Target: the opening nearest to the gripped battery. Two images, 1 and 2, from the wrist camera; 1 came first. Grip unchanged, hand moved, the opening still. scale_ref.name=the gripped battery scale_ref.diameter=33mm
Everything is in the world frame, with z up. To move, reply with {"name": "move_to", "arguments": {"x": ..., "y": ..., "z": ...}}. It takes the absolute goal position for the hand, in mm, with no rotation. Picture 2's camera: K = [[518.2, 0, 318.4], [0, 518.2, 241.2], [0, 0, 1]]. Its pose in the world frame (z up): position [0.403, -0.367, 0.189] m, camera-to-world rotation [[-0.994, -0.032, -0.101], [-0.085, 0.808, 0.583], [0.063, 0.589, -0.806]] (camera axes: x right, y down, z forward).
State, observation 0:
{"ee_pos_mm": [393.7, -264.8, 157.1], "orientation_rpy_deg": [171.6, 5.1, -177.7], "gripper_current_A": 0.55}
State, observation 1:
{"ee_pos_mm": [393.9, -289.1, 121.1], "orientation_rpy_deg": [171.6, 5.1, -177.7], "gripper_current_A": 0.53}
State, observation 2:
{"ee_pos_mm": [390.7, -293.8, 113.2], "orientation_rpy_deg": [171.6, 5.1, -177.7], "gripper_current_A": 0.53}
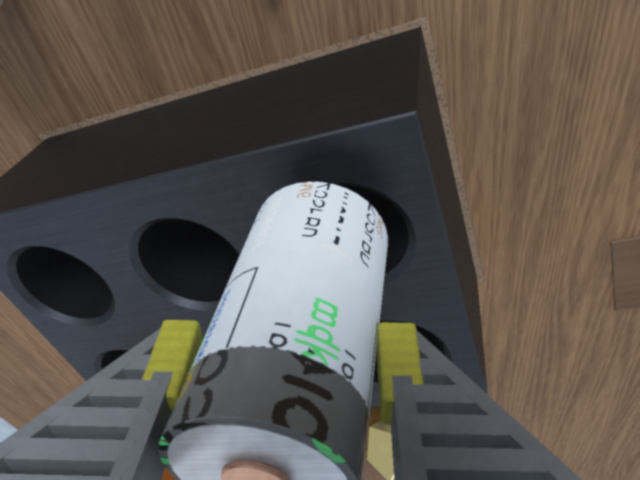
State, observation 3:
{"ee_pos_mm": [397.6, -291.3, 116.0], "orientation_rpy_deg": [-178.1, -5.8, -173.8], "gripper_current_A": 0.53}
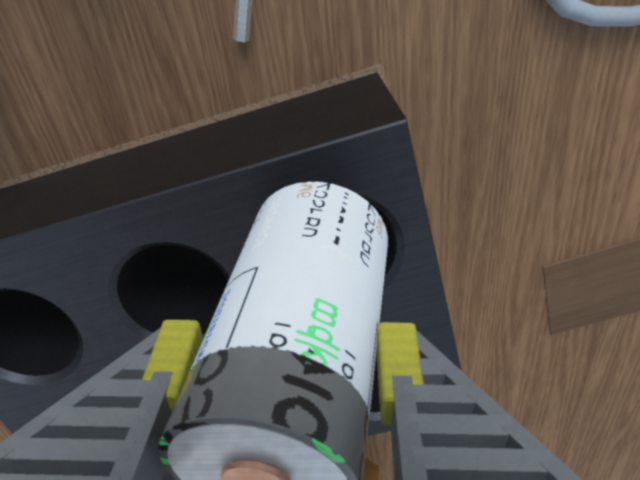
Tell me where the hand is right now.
[397.6, -291.3, 116.0]
